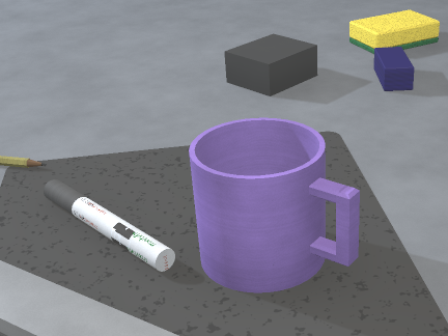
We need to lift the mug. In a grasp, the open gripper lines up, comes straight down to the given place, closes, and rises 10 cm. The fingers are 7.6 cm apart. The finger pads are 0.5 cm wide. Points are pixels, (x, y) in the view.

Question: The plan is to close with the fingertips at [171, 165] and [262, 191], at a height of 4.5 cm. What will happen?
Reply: It's held firmly, and lifts cleanly.
